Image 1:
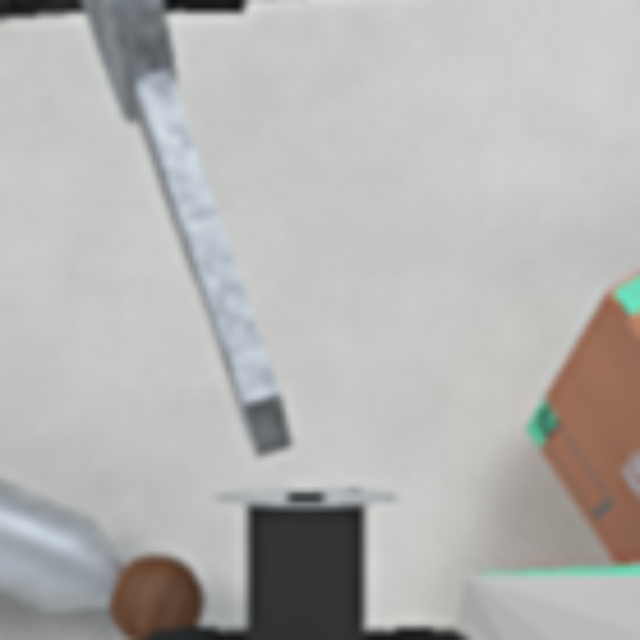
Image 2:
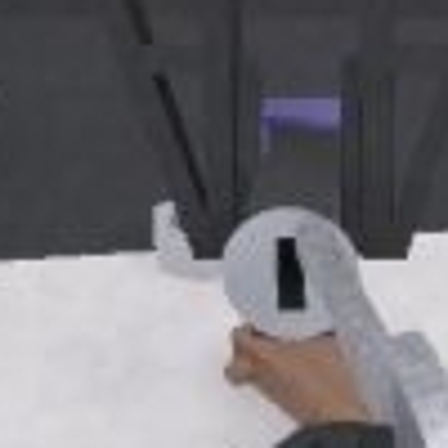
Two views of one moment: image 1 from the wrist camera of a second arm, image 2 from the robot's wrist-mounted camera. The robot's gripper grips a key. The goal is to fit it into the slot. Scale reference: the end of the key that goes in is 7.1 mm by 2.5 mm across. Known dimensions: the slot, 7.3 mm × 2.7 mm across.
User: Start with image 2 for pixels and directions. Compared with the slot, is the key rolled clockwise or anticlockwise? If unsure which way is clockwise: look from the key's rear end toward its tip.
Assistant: Anticlockwise
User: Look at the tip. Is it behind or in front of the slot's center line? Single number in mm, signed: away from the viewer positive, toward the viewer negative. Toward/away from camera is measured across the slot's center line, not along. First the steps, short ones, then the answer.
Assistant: Image 2: tip at (308, 237), slot at (290, 274)
Image 1: tip at (274, 450), slot at (306, 497)
Let g be the gap along the axis, d the offset away from image 2's camera, and s the offset to the right in image 2
s ≈ 0.7 mm
In image 2 it looks -3.6 mm out along the axis: 0.36 g + 0.93 d - 0.01 s = -3.6
In image 1 it looks 3.2 mm out along the axis: 1.0 g + 0.09 d + 0.02 s = 3.2
Solving: g = 3.7 mm, d = -5.3 mm
Answer: -5.3
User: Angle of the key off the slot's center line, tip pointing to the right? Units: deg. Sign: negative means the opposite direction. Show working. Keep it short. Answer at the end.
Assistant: Tip at (308, 237)
30 mm back along its center line: (407, 430)
If it were straight, that would be at (275, 370)
The difference has a component of 145.0 px to the right
At about 13.27 px/mm, that's 145.0 / 13.27 = 10.9 mm
Its rear end leans asin(10.9 / 30) = 21° that way, so its tip points to the left
Answer: -21
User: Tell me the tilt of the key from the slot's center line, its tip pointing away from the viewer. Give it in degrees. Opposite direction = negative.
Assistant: -7
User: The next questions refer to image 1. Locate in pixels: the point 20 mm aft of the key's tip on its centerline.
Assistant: (180, 178)
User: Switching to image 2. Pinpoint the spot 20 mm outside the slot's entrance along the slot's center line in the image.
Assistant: (268, 358)
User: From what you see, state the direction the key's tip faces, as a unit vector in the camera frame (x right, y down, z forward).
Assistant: [-0.30, -0.53, 0.79]
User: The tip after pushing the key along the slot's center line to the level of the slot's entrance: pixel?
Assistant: (311, 224)
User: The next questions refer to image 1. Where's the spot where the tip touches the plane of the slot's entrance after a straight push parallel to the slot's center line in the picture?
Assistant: (274, 503)
